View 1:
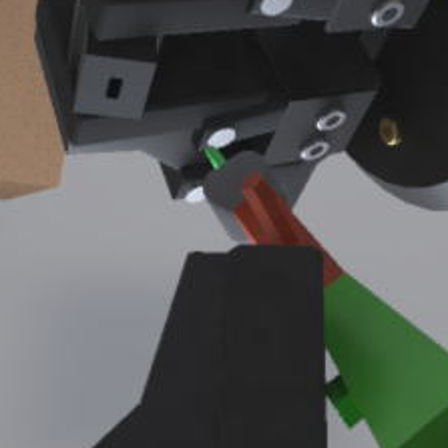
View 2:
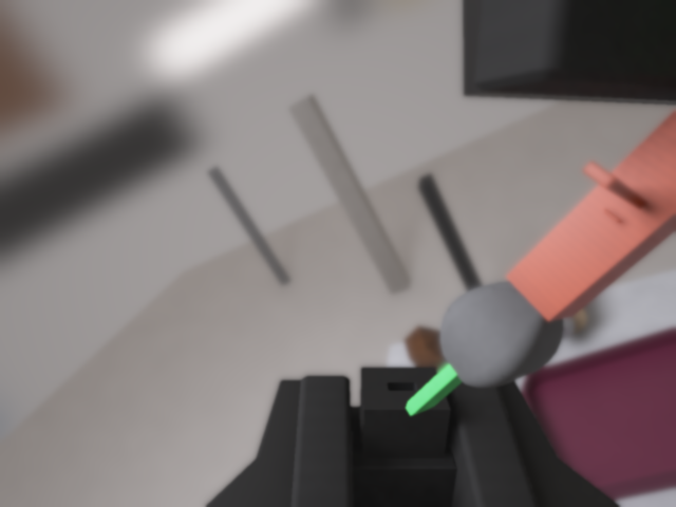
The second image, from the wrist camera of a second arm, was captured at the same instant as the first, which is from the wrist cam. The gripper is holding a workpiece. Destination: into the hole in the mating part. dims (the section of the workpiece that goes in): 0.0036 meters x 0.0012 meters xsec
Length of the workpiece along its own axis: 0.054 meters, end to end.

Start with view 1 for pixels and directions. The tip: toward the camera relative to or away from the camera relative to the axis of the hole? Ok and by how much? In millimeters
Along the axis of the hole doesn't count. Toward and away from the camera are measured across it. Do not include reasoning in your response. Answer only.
Away, 3.5 mm

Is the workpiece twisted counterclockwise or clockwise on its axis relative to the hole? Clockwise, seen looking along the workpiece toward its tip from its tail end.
Counterclockwise

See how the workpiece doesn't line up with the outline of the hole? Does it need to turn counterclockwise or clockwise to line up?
clockwise

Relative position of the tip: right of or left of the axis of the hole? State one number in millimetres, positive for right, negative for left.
+12.7

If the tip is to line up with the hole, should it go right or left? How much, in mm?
Left, 12.7 mm

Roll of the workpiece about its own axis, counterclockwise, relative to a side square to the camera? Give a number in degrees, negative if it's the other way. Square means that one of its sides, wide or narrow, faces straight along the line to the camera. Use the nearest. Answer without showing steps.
-7

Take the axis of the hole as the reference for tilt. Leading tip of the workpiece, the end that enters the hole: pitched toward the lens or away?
Away

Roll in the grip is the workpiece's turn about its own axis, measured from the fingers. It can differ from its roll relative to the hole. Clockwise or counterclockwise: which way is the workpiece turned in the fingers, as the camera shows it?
counterclockwise

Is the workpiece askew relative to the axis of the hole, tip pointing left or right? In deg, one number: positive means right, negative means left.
-15
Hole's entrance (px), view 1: (114, 88)
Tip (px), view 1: (212, 155)
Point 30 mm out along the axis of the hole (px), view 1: (97, 307)
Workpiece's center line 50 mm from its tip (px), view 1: (425, 423)
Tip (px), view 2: (415, 408)
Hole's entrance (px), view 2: (402, 386)
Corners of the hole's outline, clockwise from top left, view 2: (386, 382), (415, 382), (418, 390), (388, 391)
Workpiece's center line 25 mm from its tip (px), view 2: (617, 227)
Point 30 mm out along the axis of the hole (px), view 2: (417, 173)
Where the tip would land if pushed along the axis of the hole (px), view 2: (410, 467)
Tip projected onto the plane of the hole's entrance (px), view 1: (210, 105)

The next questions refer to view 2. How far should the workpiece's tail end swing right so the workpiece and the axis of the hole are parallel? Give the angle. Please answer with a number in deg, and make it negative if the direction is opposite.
-32

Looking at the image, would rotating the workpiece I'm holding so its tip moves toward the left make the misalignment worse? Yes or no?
Yes
